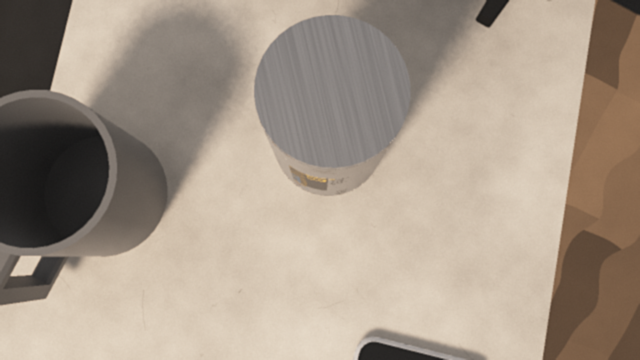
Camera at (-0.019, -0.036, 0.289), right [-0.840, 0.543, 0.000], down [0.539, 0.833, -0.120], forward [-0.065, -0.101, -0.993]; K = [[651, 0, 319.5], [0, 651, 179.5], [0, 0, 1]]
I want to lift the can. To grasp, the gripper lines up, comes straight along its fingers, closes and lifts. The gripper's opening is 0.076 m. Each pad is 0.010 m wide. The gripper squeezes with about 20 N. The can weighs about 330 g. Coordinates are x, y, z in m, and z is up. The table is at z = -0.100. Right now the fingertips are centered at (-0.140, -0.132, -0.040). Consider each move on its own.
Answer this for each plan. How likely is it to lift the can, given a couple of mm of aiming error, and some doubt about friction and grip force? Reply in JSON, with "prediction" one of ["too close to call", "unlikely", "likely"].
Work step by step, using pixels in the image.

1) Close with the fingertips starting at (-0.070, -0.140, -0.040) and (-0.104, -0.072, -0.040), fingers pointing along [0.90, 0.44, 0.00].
Open fingertips: (295, 38) and (420, 111)
Their height above the table: 0.060 m
Way in: clear.
The fingers overlap it by 0.004 m from their tips.
They meet a corner or a slope.
That's too steep for friction to hold.
Answer: {"prediction": "unlikely"}

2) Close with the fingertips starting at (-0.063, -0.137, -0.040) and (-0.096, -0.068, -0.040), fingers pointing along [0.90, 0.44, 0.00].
Open fingertips: (286, 50) and (412, 123)
Their height above the table: 0.060 m
Way in: clear.
The fingers overlap it by 0.012 m from their tips.
They meet a corner or a slope.
That's too steep for friction to hold.
Answer: {"prediction": "unlikely"}

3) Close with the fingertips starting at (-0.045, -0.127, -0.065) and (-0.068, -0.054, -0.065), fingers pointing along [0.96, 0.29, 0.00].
Open fingertips: (271, 95) and (376, 182)
Their height above the table: 0.035 m
Way in: clear.
The fingers overlap it by 0.039 m from their tips.
Width at the pads: 0.065 m
Once gripped, the pads press on it head-on.
Weight: about 330 g
Center of mass: (330, 120)
The pads can hold that.
Answer: {"prediction": "likely"}
